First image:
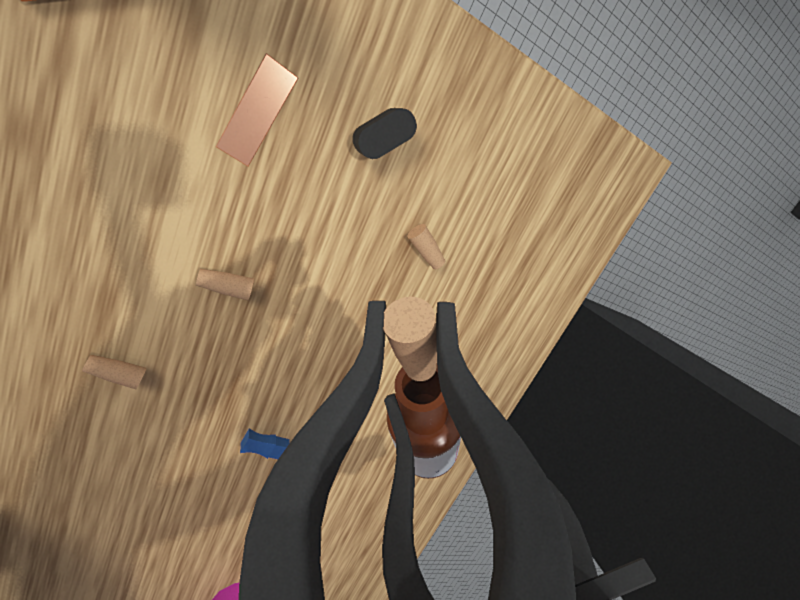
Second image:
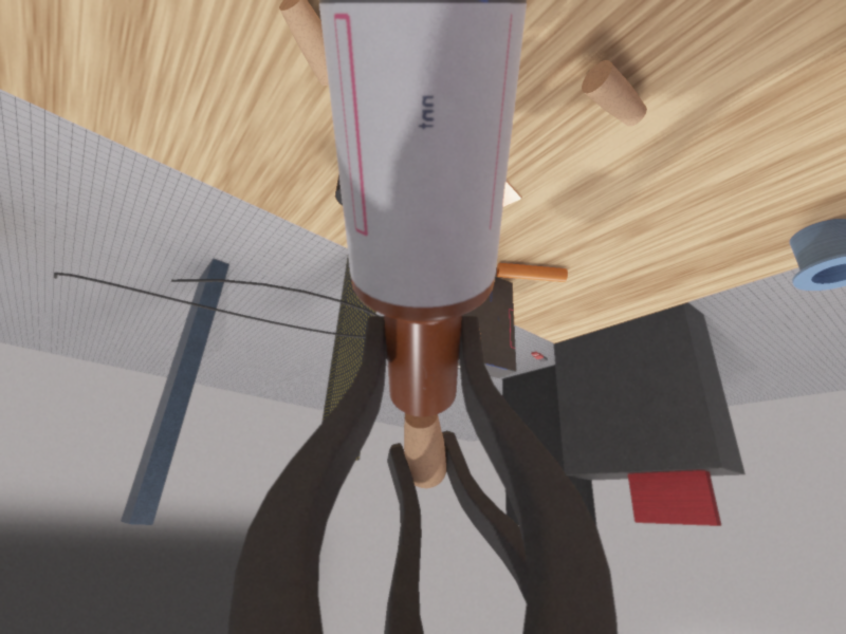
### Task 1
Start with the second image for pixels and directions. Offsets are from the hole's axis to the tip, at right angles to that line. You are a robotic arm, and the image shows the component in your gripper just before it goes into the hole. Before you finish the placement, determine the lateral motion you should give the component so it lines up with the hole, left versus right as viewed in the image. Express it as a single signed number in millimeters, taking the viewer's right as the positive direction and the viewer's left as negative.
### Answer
+0.6 mm
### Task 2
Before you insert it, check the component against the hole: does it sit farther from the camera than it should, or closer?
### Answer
Farther
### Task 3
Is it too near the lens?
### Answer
No
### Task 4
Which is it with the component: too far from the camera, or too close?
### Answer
Too far from the camera, 1.7 mm.
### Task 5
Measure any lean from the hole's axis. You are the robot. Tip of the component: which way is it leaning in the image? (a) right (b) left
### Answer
b
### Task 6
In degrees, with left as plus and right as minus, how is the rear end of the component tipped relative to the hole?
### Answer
-3°
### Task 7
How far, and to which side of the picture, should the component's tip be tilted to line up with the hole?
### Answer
3° to the right
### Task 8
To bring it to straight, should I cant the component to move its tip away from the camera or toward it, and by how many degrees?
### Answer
Tip away from the camera, 2°
